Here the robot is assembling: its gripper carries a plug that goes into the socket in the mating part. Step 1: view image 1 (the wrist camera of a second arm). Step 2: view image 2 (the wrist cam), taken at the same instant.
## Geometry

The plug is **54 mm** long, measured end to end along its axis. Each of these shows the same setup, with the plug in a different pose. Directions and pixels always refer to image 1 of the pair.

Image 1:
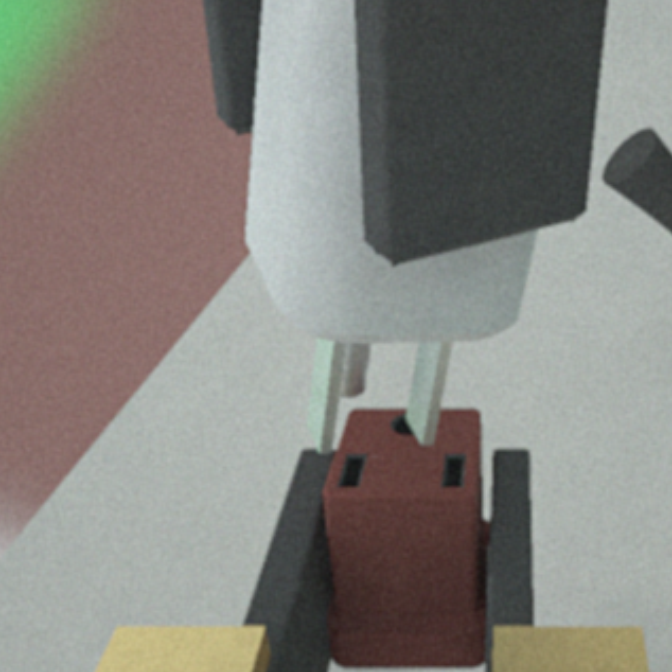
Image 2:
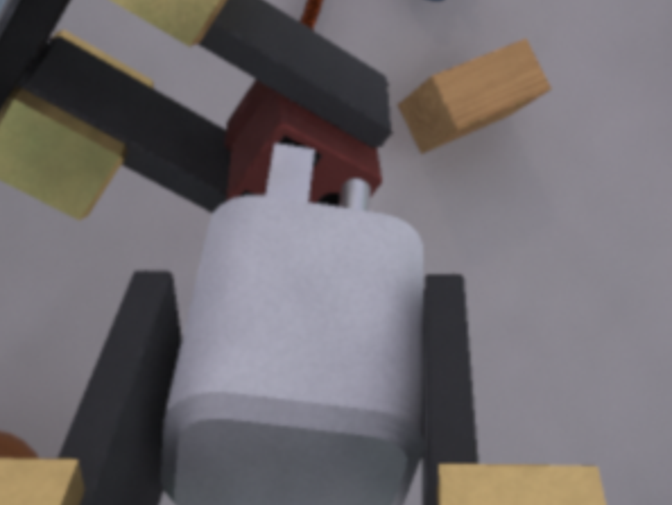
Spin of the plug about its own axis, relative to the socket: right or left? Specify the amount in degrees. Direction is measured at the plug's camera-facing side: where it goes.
Right, 25°
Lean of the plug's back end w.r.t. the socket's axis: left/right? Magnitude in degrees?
Right, 11°
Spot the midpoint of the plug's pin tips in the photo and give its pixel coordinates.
[358, 414]
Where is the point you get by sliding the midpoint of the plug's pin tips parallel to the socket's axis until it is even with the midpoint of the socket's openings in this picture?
[362, 450]

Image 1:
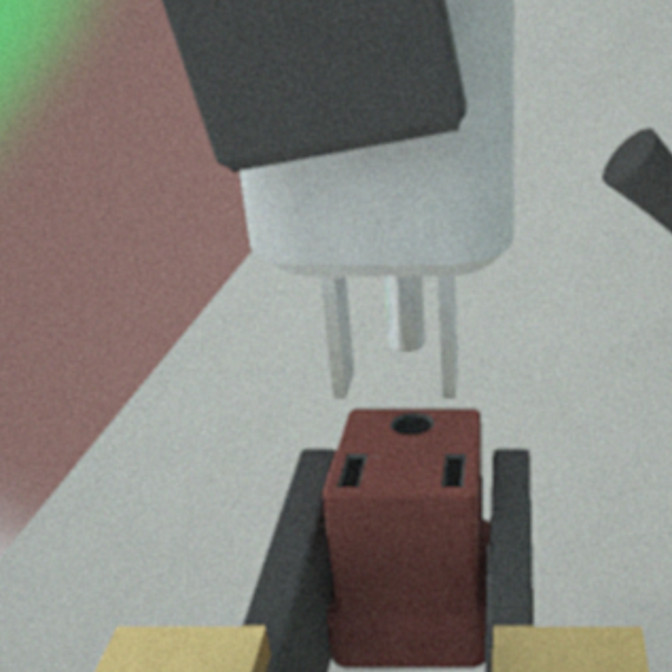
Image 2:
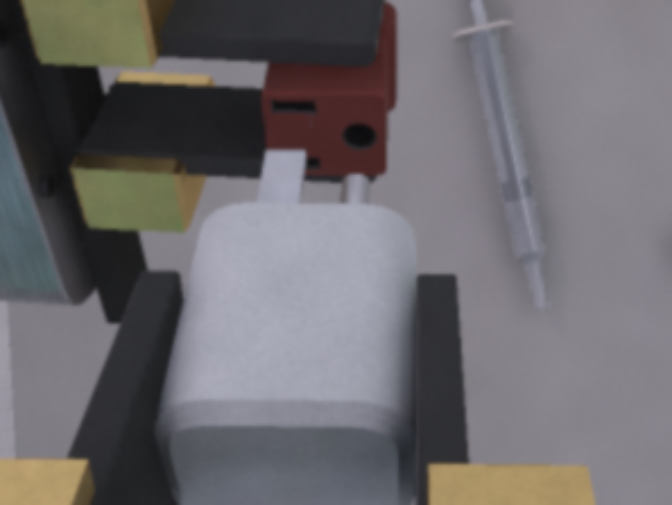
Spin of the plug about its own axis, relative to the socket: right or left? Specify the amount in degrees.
0°
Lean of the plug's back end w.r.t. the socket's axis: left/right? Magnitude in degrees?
0°
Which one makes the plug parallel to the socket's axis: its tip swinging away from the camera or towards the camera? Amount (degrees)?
0°
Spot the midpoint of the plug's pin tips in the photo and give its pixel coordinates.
[402, 366]
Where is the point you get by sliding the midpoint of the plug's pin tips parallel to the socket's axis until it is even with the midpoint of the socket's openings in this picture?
[407, 447]

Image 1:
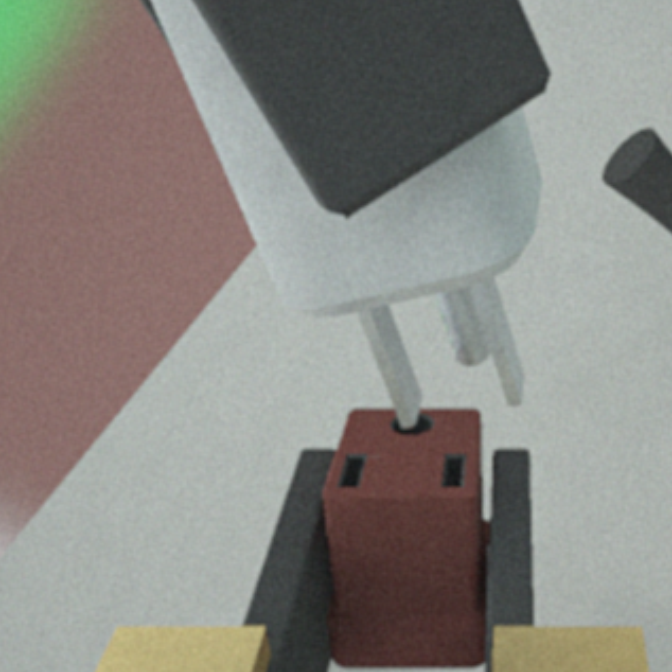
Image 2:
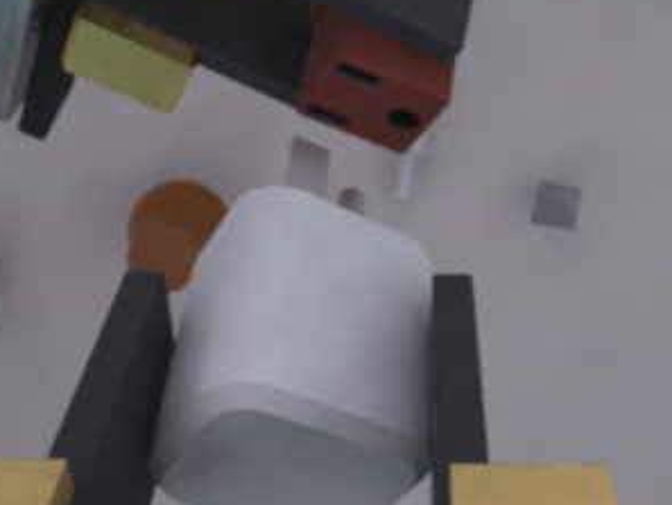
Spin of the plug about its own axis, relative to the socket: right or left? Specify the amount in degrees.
Left, 4°
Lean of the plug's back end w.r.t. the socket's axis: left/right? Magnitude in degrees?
Left, 15°
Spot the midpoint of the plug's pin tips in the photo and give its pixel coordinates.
[470, 382]
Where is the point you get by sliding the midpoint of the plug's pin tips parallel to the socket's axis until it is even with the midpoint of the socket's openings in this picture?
[472, 462]

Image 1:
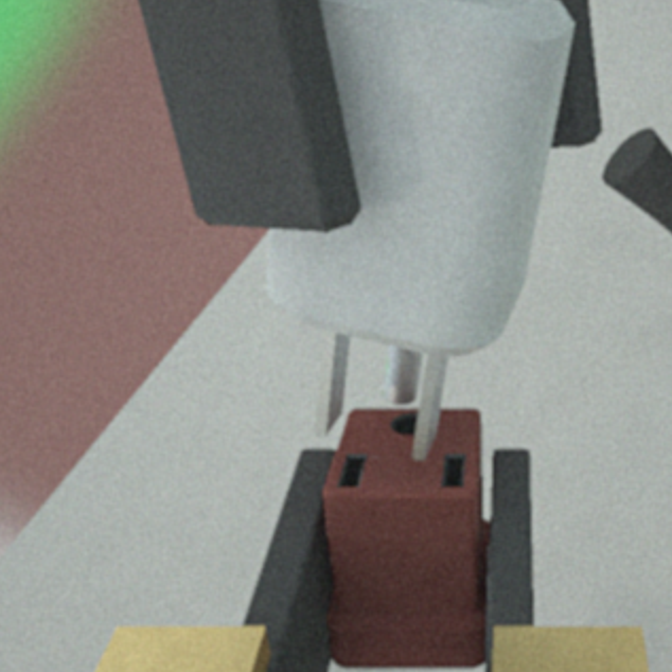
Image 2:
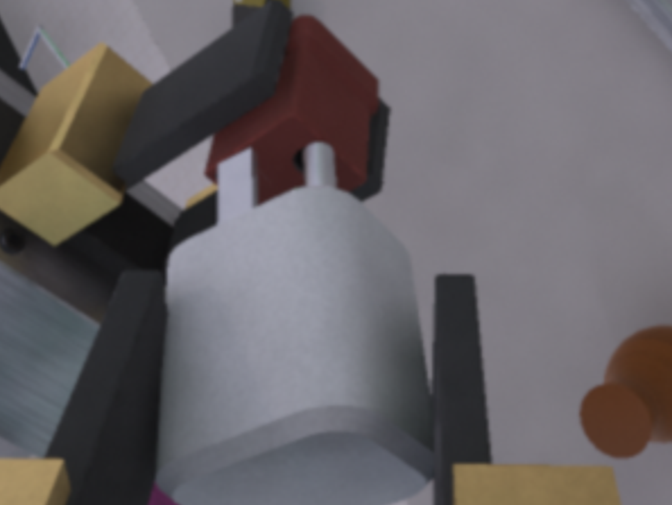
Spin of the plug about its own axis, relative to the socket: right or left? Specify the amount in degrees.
Left, 9°
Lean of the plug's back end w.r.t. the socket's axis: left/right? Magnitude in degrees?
Right, 10°
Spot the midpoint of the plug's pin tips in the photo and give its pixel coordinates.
[387, 418]
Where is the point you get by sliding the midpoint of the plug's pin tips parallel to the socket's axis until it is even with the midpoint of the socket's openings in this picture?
[388, 432]

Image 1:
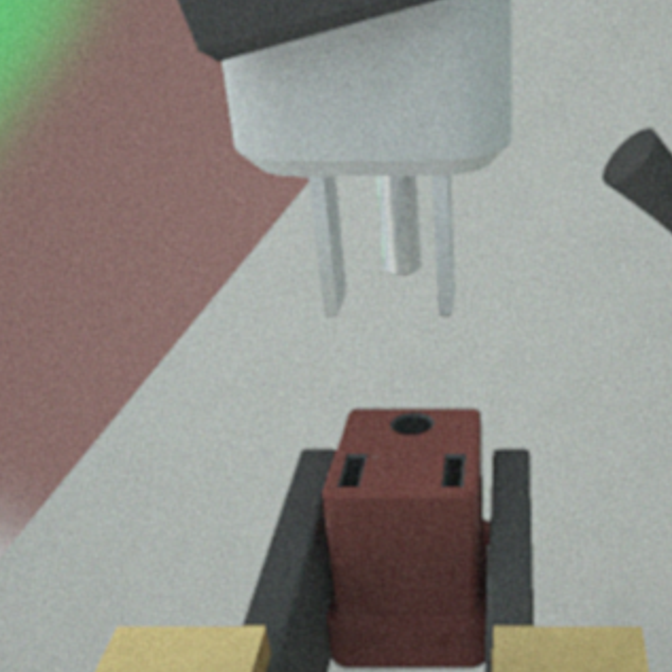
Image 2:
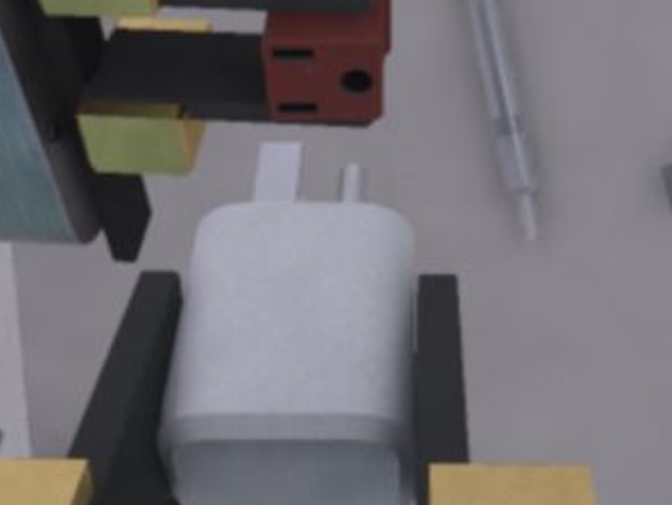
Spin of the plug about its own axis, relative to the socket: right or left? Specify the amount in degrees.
0°
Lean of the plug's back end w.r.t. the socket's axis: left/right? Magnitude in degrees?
0°
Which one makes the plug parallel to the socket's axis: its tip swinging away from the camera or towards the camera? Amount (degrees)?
0°
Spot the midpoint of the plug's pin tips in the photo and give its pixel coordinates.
[397, 288]
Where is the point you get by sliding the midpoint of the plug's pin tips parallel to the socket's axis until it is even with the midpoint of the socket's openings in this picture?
[407, 447]
